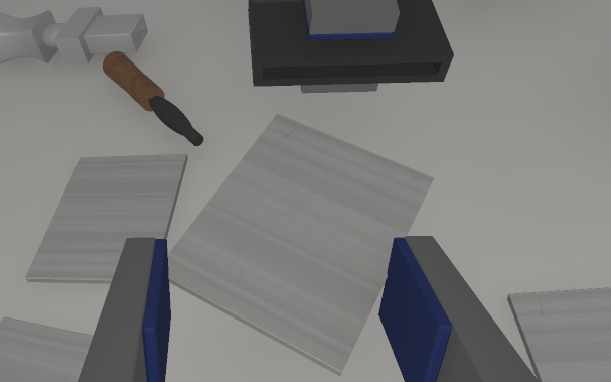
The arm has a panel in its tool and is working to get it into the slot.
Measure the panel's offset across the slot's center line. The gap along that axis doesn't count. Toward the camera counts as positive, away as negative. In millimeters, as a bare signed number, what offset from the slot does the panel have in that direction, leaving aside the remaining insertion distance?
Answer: -11.2
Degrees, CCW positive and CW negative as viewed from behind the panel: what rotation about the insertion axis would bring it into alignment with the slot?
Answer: 2°
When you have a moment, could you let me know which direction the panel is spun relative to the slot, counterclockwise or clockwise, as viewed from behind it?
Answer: Clockwise
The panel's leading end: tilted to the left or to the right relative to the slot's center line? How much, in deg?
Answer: right, 29 deg
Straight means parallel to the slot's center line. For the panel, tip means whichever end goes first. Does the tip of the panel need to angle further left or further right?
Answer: Further left
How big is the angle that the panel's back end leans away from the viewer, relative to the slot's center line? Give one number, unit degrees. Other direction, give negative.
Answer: -13
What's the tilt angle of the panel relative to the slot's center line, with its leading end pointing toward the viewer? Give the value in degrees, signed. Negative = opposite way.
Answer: -13
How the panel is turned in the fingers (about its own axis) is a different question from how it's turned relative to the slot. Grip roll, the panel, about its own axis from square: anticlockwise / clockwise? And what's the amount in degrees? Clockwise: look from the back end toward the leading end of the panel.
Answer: 0 deg
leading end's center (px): (351, 146)
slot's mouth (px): (350, 71)
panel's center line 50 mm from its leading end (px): (245, 316)
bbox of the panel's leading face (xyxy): [276, 112, 434, 183]
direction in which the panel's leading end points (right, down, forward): [0.51, -0.68, 0.52]
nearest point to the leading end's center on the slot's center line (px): (359, 109)
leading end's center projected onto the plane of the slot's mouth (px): (343, 109)
